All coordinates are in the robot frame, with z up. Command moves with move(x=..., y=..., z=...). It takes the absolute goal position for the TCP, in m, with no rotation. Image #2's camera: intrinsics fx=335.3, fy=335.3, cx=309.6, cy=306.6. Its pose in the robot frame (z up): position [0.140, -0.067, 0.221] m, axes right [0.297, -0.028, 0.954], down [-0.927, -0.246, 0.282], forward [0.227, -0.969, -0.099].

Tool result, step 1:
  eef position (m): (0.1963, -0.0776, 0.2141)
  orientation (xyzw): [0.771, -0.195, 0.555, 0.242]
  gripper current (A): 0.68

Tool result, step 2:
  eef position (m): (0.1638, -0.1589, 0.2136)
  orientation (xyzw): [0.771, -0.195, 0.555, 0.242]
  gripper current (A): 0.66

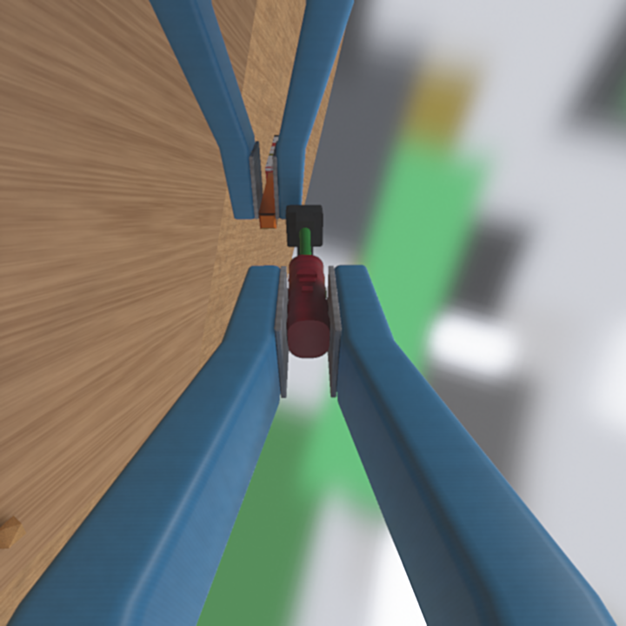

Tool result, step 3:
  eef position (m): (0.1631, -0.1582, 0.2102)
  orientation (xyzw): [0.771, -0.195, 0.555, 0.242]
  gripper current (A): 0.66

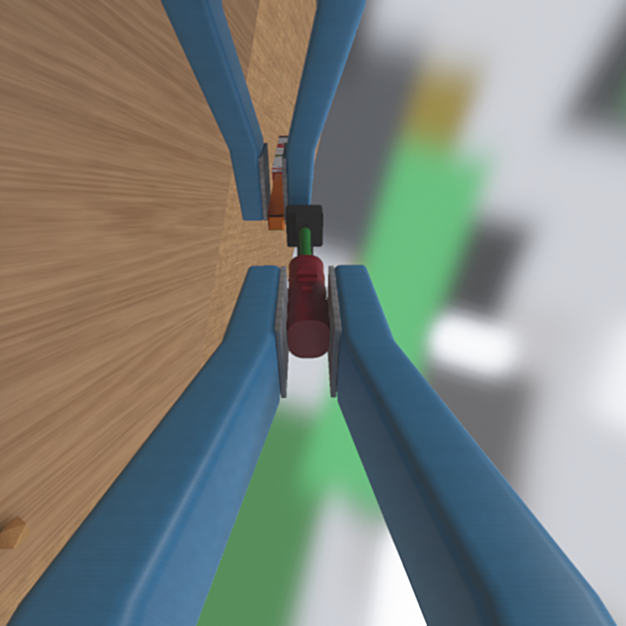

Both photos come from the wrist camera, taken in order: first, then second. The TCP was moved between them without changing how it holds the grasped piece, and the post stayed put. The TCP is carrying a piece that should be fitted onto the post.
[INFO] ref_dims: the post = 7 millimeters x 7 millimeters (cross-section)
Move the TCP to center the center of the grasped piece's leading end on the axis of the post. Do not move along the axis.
move(x=0.1587, y=-0.1588, z=0.1992)
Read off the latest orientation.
[0.771, -0.195, 0.555, 0.242]
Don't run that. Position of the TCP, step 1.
(0.1963, -0.0776, 0.2141)
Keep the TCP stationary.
move(x=0.1631, y=-0.1582, z=0.2102)
